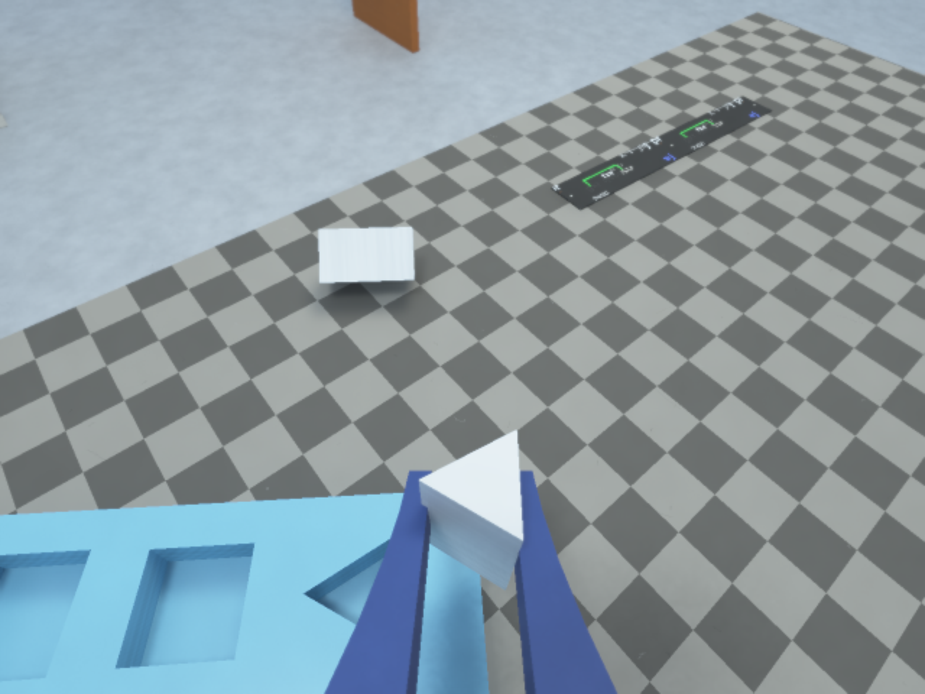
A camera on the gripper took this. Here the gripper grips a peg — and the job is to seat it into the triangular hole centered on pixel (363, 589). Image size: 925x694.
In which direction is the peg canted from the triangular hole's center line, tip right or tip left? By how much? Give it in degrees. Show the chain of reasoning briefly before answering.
Tip at [478, 542]
30 mm back along its center line: [483, 504]
If it were straight, that would be at [483, 504]
The difference has a component of 0.0 px right
At about 4.06 px/mm, that's 0.0 / 4.06 = 0.0 mm
Its back end leans asin(0.0 / 30) = 0° that way
=> 0°
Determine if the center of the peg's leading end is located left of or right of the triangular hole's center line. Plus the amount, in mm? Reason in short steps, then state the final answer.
Tip at [478, 542], triangular hole at [363, 589]
Gap along the axis ≈ 21.2 mm
Pushed straight in, it lands at [475, 562]
Its miss has a component of 110.4 px right
Scale that way ≈ 3.14 px/mm
Offset = 110.4 / 3.14 = 35.2 mm
=> Right, 35.2 mm
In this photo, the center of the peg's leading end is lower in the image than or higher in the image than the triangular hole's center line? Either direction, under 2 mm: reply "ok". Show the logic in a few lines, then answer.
Tip at [478, 542], triangular hole at [363, 589]
Gap along the axis ≈ 21.2 mm
Pushed straight in, it lands at [475, 562]
Its miss has a component of 28.1 px up in the image
Scale that way ≈ 3.33 px/mm
Offset = 28.1 / 3.33 = 8.4 mm
=> Higher
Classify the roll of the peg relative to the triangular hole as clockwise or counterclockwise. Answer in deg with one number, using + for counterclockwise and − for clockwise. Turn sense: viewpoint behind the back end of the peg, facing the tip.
-4
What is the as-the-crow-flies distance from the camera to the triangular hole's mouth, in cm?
18.3 cm
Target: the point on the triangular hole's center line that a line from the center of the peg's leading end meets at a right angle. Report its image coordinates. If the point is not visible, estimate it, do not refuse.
[353, 571]
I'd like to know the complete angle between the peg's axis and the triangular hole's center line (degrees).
0°
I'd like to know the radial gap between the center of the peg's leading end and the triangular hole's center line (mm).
36.1 mm
